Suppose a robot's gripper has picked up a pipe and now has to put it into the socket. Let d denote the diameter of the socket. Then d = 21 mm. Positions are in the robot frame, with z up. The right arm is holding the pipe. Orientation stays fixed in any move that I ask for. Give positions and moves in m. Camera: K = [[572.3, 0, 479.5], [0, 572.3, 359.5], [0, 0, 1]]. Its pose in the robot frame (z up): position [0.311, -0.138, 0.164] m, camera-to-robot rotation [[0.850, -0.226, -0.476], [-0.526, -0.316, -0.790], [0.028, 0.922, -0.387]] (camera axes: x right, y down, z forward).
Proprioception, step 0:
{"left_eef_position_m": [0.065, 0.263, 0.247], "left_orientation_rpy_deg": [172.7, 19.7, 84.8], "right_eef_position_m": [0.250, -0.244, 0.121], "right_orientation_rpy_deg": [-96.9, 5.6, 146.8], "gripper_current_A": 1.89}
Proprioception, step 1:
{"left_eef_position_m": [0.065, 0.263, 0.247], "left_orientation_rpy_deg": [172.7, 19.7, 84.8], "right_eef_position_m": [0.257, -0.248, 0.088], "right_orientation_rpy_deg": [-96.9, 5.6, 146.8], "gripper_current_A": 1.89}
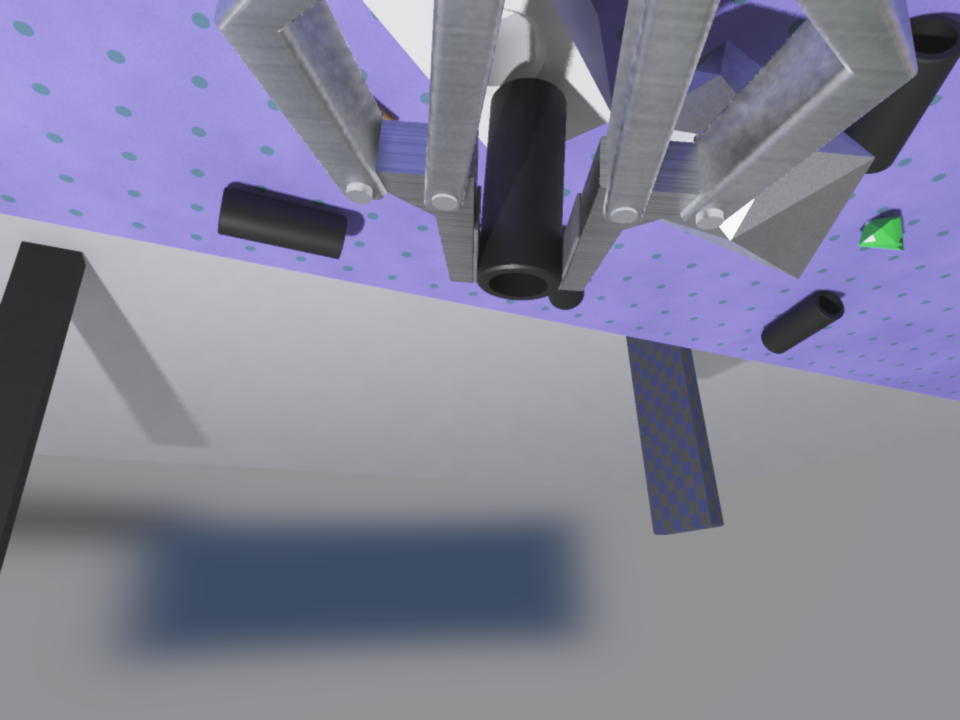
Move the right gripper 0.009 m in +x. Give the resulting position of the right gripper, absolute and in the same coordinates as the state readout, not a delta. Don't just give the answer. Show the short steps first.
Now at [0.257, -0.248, 0.088]
Move by [0.009, 0.000, 0.000]
x: 0.257 + 0.009 = 0.266
y: -0.248 + 0.000 = -0.248
z: 0.088 + 0.000 = 0.088
Answer: [0.266, -0.248, 0.088]
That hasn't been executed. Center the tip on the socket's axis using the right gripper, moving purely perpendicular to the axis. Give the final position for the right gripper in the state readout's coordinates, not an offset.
[0.256, -0.233, 0.088]
